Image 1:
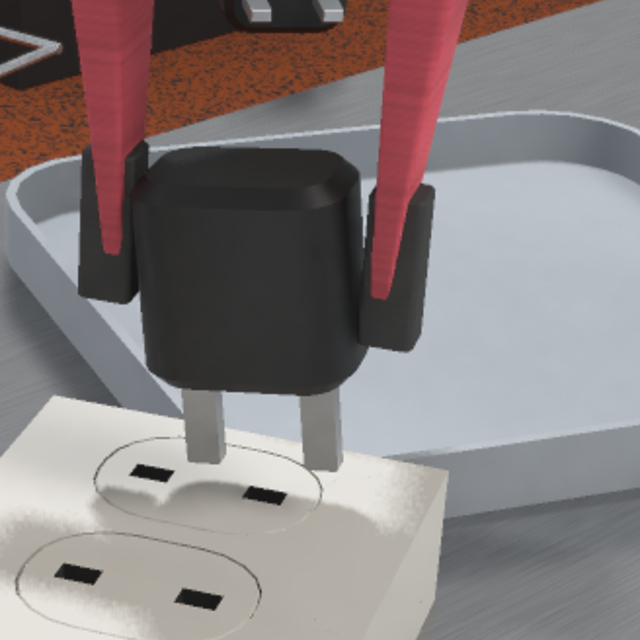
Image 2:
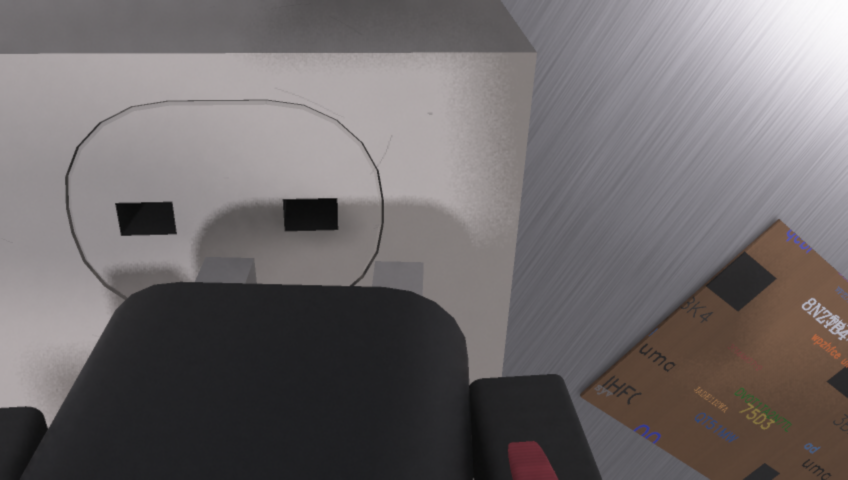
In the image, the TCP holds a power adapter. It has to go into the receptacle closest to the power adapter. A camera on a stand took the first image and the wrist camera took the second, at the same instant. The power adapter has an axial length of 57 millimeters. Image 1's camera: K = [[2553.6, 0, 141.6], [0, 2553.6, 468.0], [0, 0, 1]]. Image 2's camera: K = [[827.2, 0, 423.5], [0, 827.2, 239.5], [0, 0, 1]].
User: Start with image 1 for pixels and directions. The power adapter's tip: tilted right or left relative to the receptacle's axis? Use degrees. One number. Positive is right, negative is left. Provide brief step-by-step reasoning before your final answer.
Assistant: Tip at (265, 463)
50 mm back along its center line: (246, 205)
If it were straight, that would be at (282, 208)
The difference has a component of 36.6 px left
At about 5.79 px/mm, that's 36.6 / 5.79 = 6.3 mm
Its back end leans asin(6.3 / 50) = 7° that way, so its tip points right
Answer: +7
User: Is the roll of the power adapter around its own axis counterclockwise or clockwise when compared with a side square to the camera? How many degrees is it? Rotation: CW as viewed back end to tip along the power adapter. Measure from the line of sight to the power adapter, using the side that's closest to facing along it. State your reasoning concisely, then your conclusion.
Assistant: Across its tip, its midline runs from (190, 458) to (340, 468)
Square to the camera, that would run from (187, 469) to (343, 458)
So it's rolled about 17° clockwise
Answer: Clockwise, 17°
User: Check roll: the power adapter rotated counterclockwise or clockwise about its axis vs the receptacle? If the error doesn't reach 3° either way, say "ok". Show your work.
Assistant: Across its tip, its midline runs from (190, 458) to (340, 468)
Matched to the receptacle, that would run from (191, 458) to (340, 469)
So it's rolled about 1° counterclockwise
Answer: ok
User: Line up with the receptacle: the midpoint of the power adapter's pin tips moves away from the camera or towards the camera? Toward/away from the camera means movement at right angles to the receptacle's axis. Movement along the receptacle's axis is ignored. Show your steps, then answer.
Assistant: Image 1: tip at (265, 463), receptacle at (208, 484)
Image 2: tip at (315, 270), receptacle at (229, 216)
Let g be the gap along the axis, d the offset away from image 1's camera, and s the offset to the right in image 1
s ≈ 10.2 mm
In image 1 it looks 4.3 mm out along the axis: 0.88 g + 0.48 d - 0.01 s = 4.3
In image 2 it looks 5.0 mm out along the axis: 0.5 g - 0.76 d - 0.41 s = 5.0
Solving: g = 8.5 mm, d = -6.5 mm
Answer: Away
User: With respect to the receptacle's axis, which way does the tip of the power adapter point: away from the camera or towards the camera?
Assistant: Towards
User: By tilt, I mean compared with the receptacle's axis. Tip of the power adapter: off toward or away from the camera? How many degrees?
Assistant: Toward, 2°
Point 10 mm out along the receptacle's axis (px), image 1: (210, 436)
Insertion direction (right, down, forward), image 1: [-0.04, 0.88, 0.47]
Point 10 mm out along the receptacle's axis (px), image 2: (222, 256)
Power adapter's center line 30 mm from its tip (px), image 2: (277, 435)
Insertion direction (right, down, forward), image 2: [-0.11, -0.52, 0.85]
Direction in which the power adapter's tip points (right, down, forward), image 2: [0.02, -0.52, 0.85]
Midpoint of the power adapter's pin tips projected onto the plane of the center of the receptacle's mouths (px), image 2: (315, 236)
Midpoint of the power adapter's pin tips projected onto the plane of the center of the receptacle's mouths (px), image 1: (262, 504)
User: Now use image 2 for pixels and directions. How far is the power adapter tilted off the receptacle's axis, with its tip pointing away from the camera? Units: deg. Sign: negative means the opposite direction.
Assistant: -1
